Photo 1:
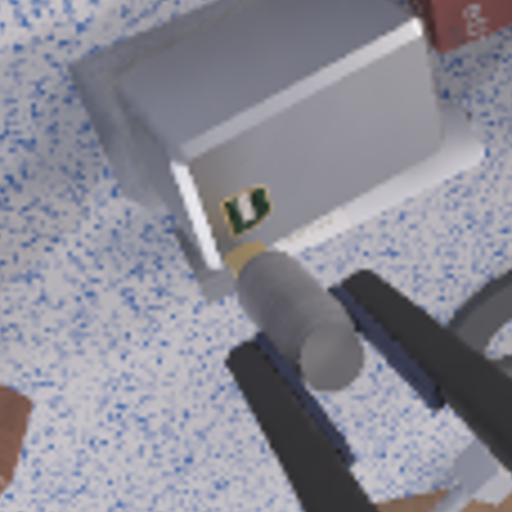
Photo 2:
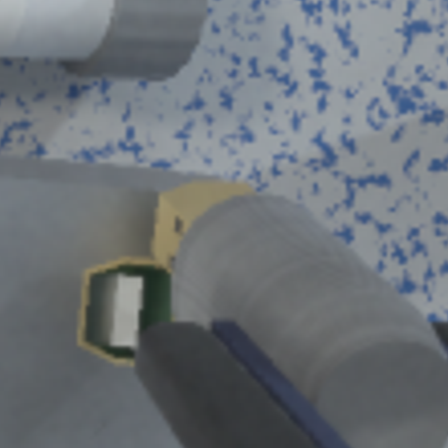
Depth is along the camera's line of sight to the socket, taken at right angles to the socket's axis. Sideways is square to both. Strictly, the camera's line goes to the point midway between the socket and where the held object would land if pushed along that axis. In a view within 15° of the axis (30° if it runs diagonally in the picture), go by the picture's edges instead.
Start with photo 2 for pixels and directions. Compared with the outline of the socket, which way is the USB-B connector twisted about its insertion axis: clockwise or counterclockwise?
It's twisted counterclockwise.
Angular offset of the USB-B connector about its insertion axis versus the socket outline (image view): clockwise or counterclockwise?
counterclockwise
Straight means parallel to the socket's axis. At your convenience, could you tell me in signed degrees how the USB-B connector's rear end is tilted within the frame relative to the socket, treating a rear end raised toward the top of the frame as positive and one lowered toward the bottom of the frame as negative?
-20.8°
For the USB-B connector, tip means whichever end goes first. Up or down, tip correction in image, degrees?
Down 20.8°
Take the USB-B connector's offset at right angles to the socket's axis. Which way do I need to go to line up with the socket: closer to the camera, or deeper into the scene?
Closer to the camera.
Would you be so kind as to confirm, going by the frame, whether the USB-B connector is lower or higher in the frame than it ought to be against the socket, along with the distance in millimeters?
Higher, 8.1 mm
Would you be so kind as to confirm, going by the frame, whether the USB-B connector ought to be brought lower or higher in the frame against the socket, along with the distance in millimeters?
Lower, 8.1 mm
